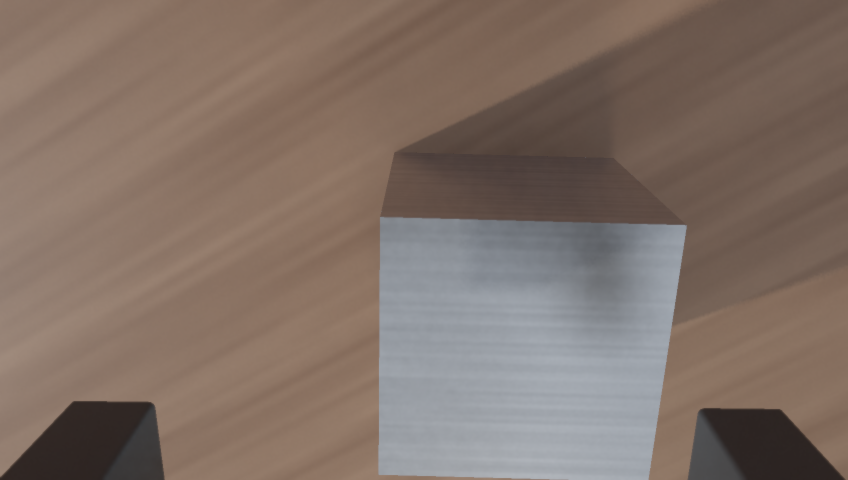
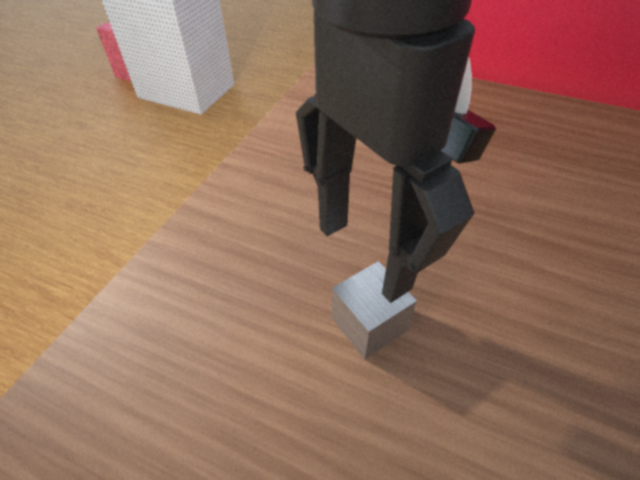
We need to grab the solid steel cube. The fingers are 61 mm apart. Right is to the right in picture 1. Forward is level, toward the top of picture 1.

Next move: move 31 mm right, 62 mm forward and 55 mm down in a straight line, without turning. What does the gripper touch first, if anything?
Nothing
